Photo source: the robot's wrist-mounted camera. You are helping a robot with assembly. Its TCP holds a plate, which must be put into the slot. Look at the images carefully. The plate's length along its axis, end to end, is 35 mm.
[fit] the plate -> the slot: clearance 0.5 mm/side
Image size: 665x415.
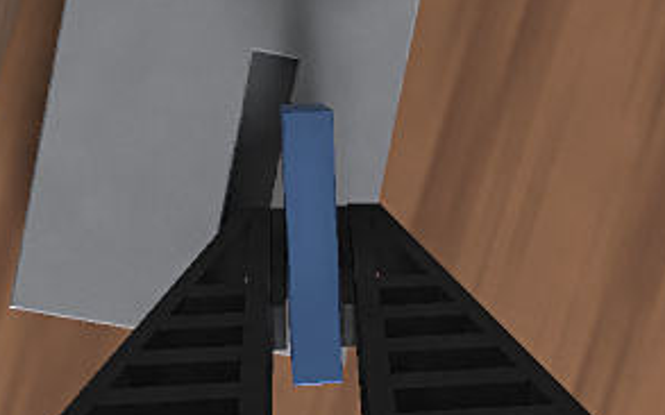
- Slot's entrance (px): (254, 166)
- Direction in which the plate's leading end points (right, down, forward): [-0.13, -0.05, 0.99]
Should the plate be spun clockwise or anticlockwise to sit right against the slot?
clockwise
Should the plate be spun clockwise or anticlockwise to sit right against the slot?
clockwise
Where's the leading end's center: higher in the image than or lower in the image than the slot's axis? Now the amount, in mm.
Lower, 7 mm
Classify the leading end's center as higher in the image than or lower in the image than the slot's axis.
Lower
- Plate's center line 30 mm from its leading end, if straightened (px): (306, 256)
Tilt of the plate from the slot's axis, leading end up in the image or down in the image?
Down
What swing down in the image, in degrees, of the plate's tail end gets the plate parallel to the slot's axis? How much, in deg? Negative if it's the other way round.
3.3
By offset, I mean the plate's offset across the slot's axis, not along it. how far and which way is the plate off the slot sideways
7 mm right
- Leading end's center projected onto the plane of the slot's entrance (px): (304, 211)
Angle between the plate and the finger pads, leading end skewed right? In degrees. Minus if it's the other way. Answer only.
-1.5
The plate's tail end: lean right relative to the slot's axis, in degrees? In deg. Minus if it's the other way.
1.1
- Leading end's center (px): (304, 215)
